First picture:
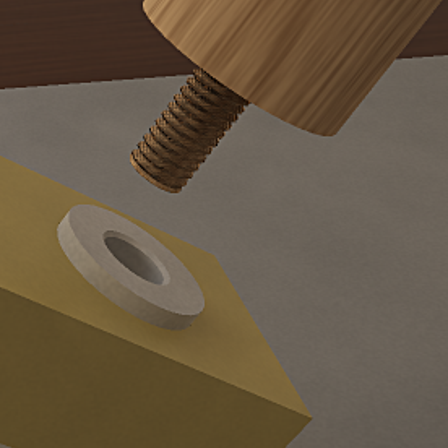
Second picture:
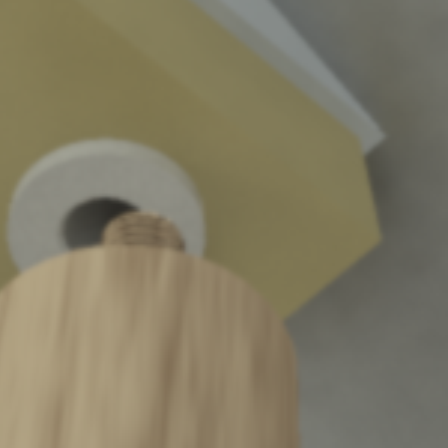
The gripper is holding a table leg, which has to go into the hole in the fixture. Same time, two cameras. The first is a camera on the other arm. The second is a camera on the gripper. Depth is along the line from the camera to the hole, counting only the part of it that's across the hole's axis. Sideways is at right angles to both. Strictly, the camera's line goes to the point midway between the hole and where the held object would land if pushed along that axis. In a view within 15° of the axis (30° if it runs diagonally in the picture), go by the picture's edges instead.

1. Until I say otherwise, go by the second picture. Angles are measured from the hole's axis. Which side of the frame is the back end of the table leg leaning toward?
Left
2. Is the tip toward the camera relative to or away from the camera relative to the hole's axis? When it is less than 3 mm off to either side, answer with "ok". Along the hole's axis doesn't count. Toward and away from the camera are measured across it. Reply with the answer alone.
toward
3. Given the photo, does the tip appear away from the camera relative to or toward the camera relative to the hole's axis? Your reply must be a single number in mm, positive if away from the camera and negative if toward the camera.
-7.3
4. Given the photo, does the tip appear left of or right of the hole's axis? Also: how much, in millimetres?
right, 4.5 mm
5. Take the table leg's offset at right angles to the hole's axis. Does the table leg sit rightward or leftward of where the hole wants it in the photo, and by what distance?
Rightward, 4.5 mm
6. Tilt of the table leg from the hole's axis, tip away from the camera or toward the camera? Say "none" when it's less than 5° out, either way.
none
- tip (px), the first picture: (154, 174)
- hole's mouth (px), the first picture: (136, 257)
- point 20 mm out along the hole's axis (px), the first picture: (215, 158)
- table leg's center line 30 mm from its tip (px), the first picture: (273, 19)
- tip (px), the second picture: (142, 243)
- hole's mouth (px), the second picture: (106, 236)
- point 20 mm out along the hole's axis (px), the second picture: (98, 345)
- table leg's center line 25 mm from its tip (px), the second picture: (130, 399)
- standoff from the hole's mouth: 10.6 mm
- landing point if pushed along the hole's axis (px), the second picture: (144, 190)
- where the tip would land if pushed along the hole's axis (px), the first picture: (115, 224)
